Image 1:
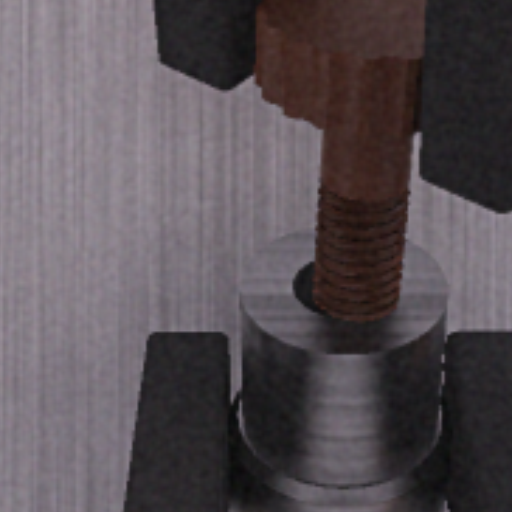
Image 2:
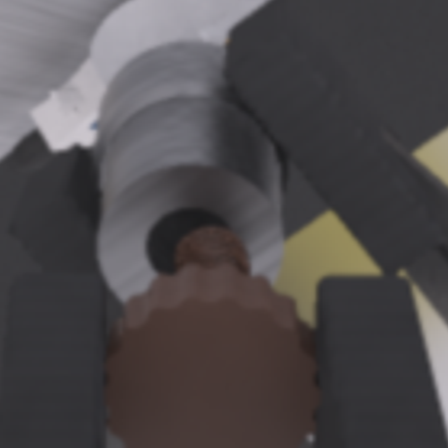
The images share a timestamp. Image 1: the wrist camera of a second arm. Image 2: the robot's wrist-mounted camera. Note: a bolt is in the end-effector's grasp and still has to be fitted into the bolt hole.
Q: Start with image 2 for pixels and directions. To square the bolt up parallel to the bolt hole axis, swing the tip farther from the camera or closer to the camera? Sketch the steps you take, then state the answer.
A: If it were straight, the bolt would be seen about 30° from end-on
It's seen about 25° from end-on
Its rear end leans 30 - 25 = 5° closer to the camera, so its tip points farther from the camera
Answer: Closer
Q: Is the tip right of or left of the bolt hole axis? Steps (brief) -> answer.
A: Tip at (212, 260), bolt hole at (190, 247)
Gap along the axis ≈ 0.5 mm
Pushed straight in, it lands at (212, 258)
Its miss has a component of 21.5 px right
Scale that way ≈ 9.74 px/mm
Offset = 21.5 / 9.74 = 2.2 mm
Answer: Right
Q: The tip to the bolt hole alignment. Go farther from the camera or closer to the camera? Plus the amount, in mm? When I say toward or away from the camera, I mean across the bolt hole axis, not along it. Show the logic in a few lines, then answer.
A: Image 2: tip at (212, 260), bolt hole at (190, 247)
Image 1: tip at (355, 298), bolt hole at (343, 286)
Let g be the gap along the axis, d the offset away from image 2's camera, and s the offset to the right in image 2
s ≈ 2.2 mm
In image 2 it looks 1.3 mm out along the axis: 0.49 g + 0.87 d - 0.01 s = 1.3
In image 1 it looks -1.1 mm out along the axis: 0.79 g - 0.51 d - 0.34 s = -1.1
Solving: g = 0.4 mm, d = 1.3 mm
Answer: 1.3 mm closer
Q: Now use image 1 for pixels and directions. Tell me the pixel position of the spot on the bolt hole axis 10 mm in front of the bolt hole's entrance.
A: (346, 195)
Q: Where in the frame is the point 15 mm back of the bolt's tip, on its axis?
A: (366, 150)
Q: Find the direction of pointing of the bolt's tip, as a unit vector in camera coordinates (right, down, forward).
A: [-0.03, 0.86, 0.51]
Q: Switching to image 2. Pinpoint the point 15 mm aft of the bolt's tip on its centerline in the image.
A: (211, 328)
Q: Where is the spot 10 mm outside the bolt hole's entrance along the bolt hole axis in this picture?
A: (190, 298)
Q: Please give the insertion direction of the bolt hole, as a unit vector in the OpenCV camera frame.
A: [0.04, -0.41, 0.91]
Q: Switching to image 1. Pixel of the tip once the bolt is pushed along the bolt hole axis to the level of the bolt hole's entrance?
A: (355, 302)
